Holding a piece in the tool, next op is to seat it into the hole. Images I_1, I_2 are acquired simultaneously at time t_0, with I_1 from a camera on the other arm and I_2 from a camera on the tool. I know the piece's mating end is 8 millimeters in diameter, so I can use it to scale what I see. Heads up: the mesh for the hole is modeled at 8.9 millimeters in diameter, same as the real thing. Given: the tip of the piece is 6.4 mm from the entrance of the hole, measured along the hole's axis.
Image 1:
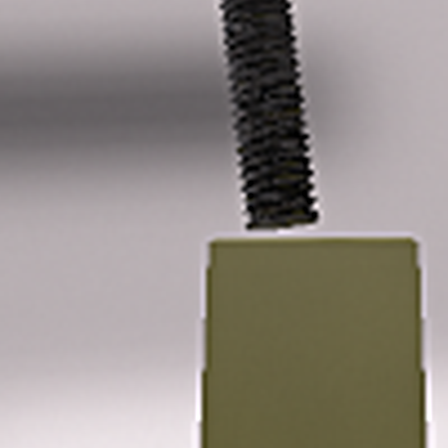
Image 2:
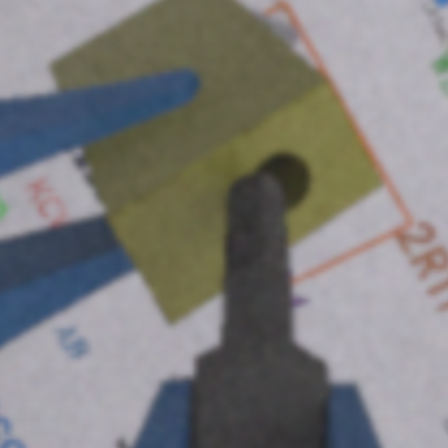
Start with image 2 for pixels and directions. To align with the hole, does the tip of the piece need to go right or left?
Right
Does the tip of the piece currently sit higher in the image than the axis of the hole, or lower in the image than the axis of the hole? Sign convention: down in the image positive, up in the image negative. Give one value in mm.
-0.6
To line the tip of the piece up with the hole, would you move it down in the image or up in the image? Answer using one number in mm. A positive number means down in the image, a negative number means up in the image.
0.6
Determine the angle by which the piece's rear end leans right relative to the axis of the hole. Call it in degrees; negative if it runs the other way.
-15
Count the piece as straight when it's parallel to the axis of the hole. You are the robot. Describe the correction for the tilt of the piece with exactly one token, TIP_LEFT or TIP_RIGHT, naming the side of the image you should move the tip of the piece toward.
TIP_LEFT
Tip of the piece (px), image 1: (282, 226)
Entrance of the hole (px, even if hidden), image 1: (312, 301)
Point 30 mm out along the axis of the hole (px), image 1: (312, 32)
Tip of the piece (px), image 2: (256, 199)
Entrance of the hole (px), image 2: (281, 182)
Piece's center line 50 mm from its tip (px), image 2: (258, 400)
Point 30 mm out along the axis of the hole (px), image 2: (353, 275)
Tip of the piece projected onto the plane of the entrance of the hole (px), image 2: (243, 182)
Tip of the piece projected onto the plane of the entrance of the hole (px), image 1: (281, 290)
